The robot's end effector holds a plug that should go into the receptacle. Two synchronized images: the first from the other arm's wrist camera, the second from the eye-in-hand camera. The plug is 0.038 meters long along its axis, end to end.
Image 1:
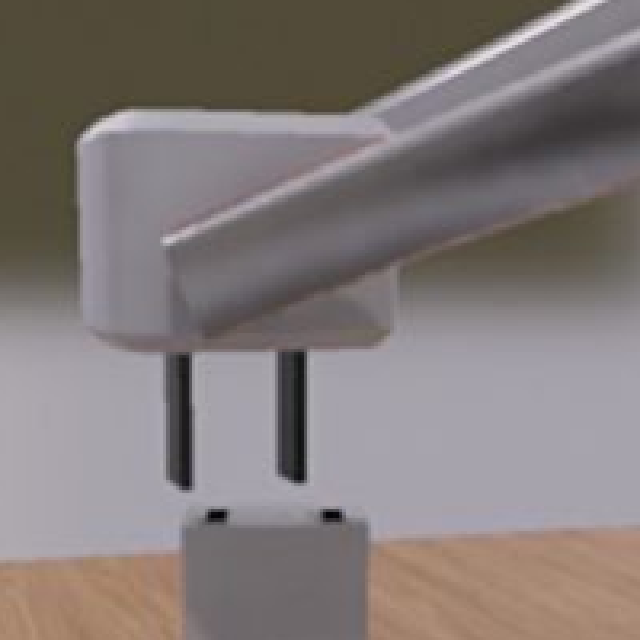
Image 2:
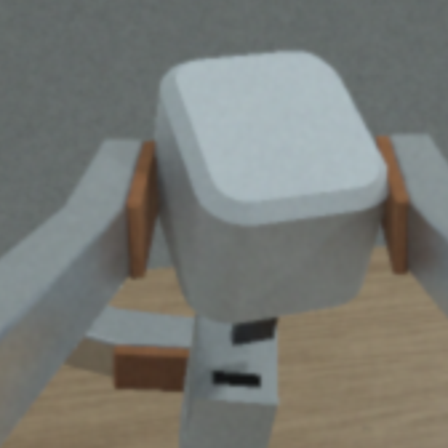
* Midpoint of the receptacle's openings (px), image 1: [274, 514]
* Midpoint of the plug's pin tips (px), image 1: [236, 484]
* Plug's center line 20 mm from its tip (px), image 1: [235, 298]
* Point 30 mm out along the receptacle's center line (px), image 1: [274, 236]
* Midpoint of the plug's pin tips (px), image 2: [239, 305]
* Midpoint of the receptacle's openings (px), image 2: [237, 343]
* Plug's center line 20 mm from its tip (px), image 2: [256, 214]
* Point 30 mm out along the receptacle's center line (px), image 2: [263, 204]
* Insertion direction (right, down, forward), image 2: [-0.13, 0.78, 0.61]
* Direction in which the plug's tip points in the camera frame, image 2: [-0.13, 0.78, 0.61]
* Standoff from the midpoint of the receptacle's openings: 3.5 mm
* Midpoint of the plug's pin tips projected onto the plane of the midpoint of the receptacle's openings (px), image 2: [236, 320]
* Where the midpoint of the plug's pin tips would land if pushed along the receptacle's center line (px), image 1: [236, 515]
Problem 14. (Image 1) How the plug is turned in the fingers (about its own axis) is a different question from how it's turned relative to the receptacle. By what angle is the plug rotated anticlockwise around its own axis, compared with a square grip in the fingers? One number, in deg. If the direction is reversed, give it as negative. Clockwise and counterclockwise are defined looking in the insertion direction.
17
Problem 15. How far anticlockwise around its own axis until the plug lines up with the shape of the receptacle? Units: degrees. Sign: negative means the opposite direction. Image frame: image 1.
-17
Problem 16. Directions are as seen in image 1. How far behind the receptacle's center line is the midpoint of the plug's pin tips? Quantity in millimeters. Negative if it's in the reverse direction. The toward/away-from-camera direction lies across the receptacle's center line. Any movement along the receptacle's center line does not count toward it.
-0.1
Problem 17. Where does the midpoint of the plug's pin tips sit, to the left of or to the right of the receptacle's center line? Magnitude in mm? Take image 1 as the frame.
4.2 mm left
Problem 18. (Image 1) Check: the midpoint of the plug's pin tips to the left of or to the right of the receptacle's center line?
Left
